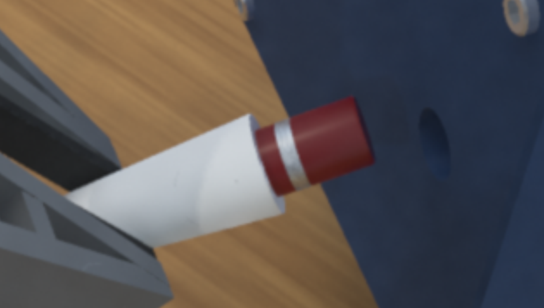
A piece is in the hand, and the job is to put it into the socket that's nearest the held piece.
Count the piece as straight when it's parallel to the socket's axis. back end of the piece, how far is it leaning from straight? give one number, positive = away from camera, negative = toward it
+23°
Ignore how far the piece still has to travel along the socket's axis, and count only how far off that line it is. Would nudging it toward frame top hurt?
Yes
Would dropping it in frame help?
Yes
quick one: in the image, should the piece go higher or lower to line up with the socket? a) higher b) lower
b
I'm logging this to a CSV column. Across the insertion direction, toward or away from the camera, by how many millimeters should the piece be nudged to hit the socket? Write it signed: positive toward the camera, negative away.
1.9
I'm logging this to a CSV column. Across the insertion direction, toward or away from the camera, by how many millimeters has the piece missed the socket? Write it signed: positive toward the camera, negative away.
-1.9
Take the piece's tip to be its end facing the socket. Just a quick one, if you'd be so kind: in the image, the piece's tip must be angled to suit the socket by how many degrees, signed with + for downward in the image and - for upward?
+4°
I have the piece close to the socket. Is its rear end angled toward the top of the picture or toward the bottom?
Bottom
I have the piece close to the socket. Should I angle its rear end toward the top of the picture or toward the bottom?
Top
